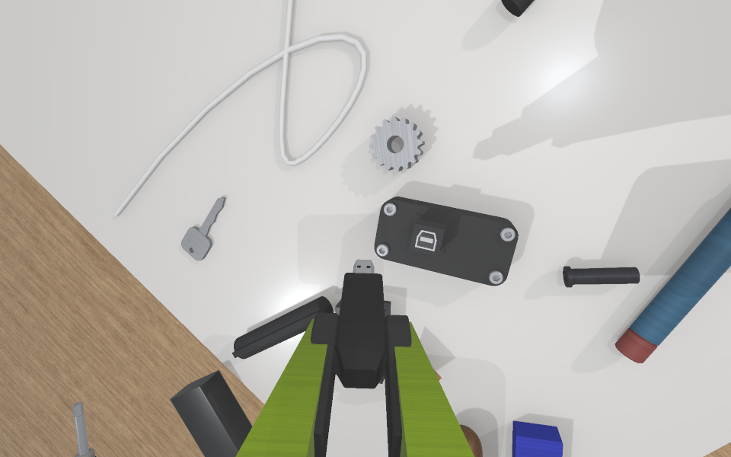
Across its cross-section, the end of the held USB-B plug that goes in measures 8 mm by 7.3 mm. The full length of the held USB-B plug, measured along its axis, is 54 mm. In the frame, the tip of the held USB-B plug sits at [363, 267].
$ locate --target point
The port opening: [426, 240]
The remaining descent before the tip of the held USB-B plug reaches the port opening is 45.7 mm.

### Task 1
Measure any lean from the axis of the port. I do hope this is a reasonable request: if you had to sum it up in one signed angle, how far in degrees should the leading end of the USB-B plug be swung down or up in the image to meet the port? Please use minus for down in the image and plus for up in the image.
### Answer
-12°

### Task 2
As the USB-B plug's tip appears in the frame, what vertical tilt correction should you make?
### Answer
Tip tilted down

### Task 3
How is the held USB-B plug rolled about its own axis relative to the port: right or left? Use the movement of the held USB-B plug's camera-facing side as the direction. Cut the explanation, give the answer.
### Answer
left

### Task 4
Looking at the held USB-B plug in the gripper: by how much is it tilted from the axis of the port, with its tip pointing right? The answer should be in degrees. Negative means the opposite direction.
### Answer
-15

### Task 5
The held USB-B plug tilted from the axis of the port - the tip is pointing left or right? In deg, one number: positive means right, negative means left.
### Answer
-15

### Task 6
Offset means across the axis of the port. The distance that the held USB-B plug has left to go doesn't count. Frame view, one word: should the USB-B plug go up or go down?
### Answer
up

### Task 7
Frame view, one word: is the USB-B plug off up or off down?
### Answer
down
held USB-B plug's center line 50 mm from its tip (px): [360, 366]
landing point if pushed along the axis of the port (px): [388, 240]
